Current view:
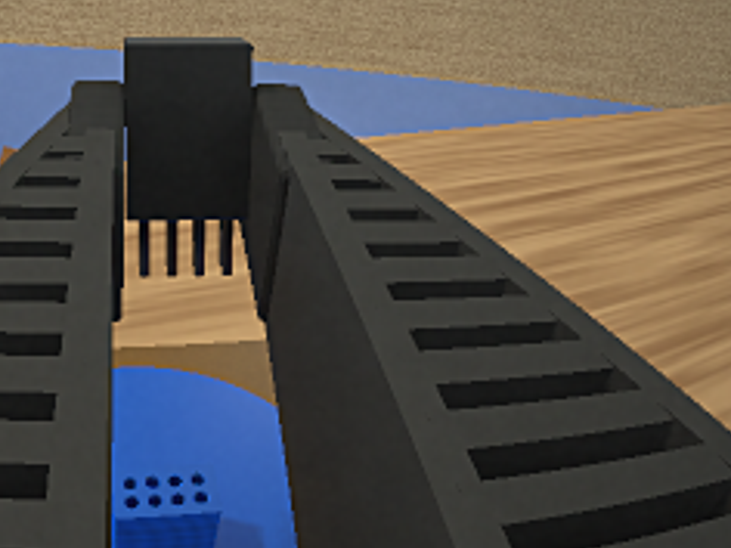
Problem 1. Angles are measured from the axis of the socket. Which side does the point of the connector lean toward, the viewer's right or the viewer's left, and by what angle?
The viewer's right, 3.3°
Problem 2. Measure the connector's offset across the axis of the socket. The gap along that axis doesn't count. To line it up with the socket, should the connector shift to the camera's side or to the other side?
the camera's side
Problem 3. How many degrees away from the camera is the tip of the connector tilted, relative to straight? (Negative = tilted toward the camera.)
-17.0°
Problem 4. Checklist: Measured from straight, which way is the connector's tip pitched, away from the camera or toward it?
The tip is pitched 17.0° toward the camera.
